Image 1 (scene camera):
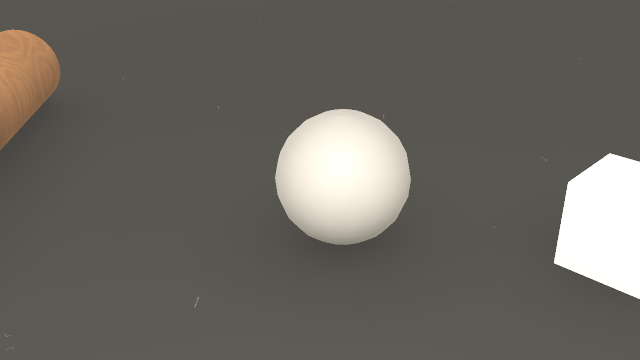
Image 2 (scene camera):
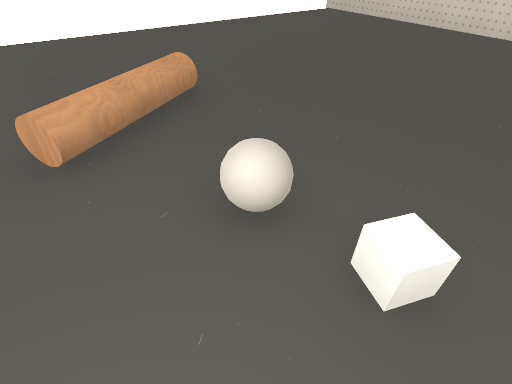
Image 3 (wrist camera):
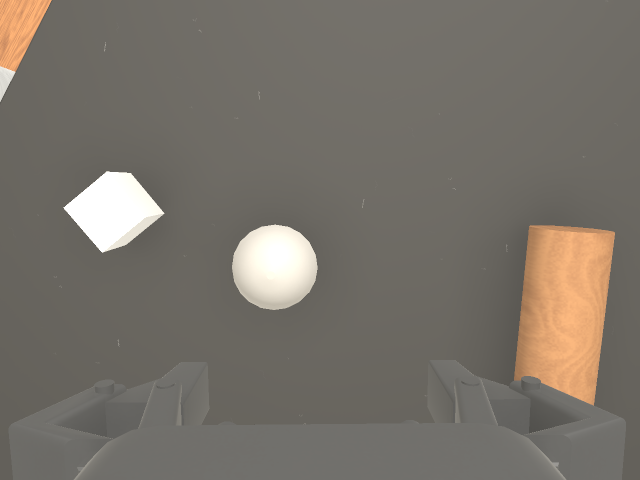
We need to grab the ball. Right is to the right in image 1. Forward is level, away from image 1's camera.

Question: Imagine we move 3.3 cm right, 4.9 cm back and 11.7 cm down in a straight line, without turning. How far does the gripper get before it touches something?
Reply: All the way
